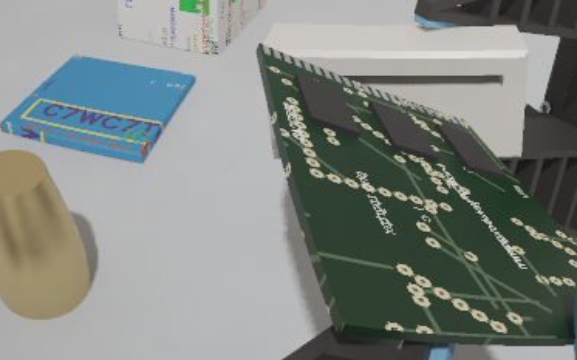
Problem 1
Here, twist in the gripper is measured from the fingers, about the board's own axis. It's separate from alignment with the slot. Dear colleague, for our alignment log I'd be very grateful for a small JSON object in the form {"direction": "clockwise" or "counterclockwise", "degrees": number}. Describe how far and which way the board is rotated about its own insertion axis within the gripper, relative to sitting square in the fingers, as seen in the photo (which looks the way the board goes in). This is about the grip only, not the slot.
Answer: {"direction": "clockwise", "degrees": 29}

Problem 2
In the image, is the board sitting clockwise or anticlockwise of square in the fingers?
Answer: clockwise

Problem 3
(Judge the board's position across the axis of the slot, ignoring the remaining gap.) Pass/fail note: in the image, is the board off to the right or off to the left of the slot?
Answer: Off to the left

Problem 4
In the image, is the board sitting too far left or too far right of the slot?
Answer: Left

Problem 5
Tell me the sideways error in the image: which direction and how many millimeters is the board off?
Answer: Left, 5.2 mm

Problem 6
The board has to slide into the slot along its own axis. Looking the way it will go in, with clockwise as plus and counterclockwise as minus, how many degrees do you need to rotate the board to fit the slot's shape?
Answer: -29°

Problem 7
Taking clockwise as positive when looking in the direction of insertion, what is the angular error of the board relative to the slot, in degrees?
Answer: 29°

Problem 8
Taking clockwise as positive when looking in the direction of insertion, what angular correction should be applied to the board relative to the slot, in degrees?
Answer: -29°

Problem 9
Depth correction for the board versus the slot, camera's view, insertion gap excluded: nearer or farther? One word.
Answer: farther

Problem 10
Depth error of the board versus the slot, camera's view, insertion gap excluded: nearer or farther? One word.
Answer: nearer

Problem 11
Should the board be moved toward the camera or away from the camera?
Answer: away from the camera

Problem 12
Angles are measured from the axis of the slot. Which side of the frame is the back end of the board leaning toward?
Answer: Right

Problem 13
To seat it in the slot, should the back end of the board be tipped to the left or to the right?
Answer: left

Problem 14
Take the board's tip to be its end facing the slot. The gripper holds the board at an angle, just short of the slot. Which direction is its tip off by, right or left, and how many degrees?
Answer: Left, 17 degrees
